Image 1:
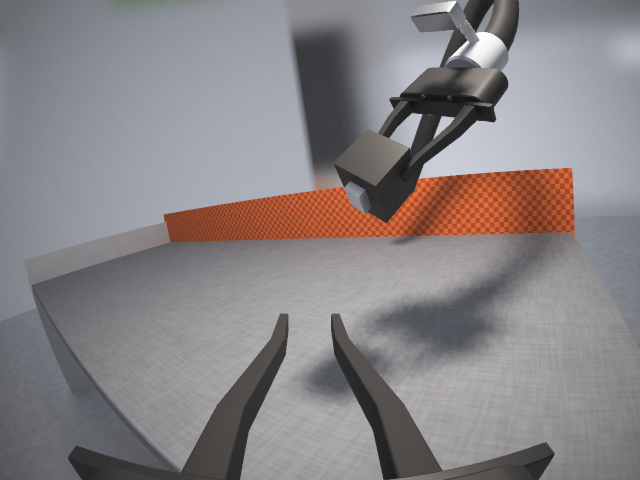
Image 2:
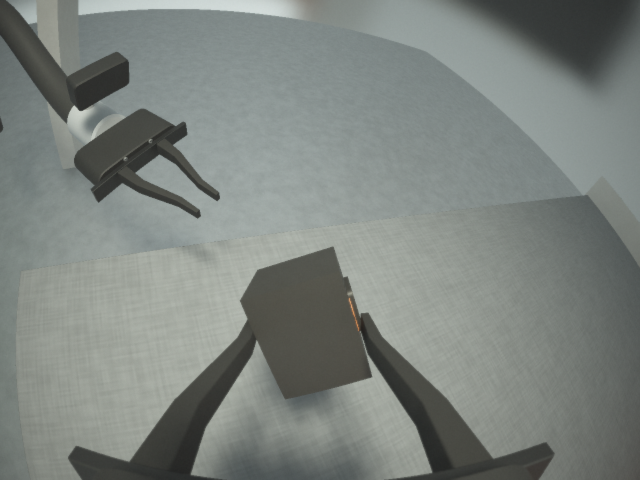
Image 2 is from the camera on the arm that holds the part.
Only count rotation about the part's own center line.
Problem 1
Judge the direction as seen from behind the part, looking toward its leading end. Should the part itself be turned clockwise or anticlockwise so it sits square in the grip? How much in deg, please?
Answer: clockwise, 18 deg

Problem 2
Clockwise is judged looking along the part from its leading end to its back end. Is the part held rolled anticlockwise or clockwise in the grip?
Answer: clockwise
